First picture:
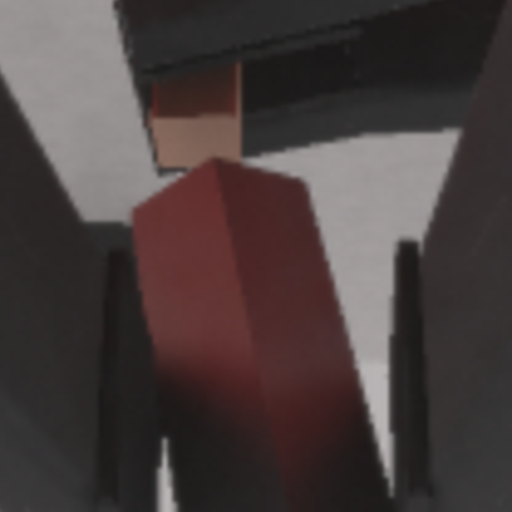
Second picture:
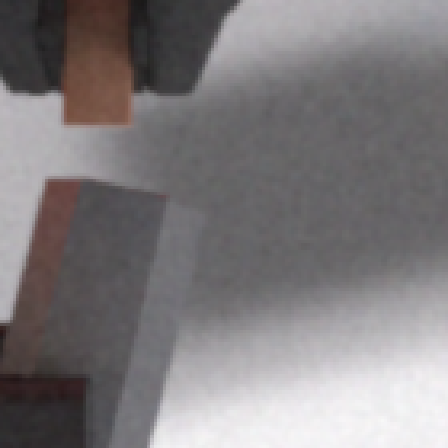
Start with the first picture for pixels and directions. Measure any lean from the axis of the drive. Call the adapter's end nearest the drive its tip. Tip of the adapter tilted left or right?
Left
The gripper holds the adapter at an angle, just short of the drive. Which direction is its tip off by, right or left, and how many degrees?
Left, 8 degrees
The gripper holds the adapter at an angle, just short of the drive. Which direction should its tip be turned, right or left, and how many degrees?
Right, 8 degrees
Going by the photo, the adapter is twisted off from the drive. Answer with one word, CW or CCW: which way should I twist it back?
CCW
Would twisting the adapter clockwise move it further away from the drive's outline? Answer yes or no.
Yes
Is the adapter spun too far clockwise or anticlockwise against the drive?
clockwise
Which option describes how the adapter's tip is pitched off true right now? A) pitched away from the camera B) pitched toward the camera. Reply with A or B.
A
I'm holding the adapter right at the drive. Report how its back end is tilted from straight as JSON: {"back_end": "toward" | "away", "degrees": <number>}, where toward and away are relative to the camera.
{"back_end": "toward", "degrees": 14}
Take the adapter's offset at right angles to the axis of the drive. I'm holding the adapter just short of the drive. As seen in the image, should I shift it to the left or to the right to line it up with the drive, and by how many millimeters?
To the left, 3.2 mm
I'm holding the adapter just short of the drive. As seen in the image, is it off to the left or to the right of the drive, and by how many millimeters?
To the right, 3.2 mm
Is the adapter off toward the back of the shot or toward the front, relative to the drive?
Toward the back
